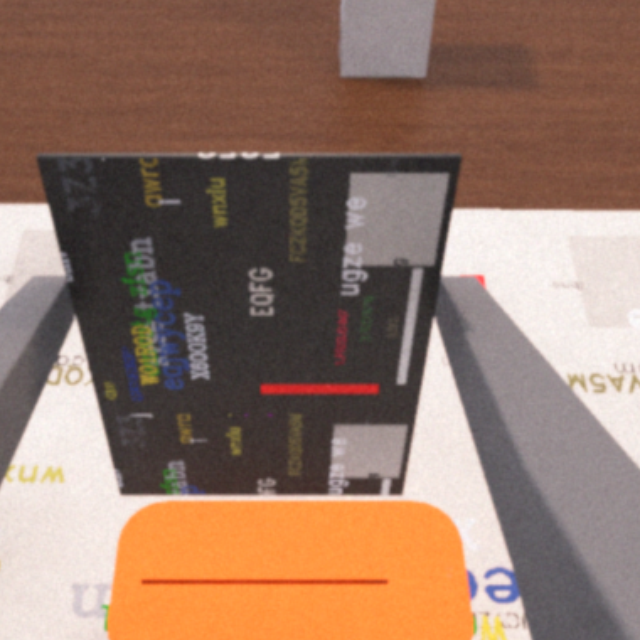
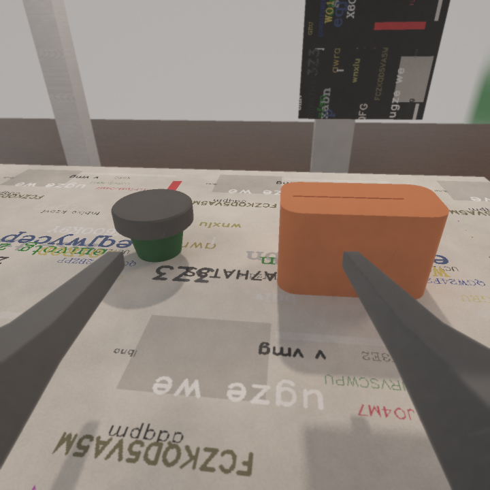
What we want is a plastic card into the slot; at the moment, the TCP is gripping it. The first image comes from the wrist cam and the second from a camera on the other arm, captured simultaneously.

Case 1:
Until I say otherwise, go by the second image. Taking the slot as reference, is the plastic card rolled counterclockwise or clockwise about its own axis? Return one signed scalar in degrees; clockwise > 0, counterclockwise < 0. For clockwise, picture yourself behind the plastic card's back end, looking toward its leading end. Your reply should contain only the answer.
0
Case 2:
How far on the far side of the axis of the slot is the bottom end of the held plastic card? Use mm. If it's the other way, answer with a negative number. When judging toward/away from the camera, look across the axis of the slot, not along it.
0.1
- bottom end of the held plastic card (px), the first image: (261, 494)
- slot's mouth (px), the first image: (264, 581)
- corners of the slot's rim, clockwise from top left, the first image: (146, 579), (383, 579), (383, 584), (146, 584)
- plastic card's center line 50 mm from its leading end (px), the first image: (255, 331)
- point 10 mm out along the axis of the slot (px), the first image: (264, 561)
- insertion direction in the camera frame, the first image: [0.00, 0.68, 0.73]
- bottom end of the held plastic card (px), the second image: (359, 119)
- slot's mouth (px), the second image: (347, 197)
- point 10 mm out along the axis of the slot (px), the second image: (350, 178)
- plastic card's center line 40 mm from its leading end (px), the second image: (374, 12)
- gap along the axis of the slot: 37.8 mm
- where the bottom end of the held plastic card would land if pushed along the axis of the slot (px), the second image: (347, 197)
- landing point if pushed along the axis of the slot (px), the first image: (264, 581)
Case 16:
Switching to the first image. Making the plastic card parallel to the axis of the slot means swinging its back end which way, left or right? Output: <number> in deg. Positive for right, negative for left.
0
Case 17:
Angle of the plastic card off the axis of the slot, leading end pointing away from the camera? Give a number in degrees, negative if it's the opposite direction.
0
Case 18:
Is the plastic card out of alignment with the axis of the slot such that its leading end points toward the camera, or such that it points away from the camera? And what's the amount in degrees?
0°
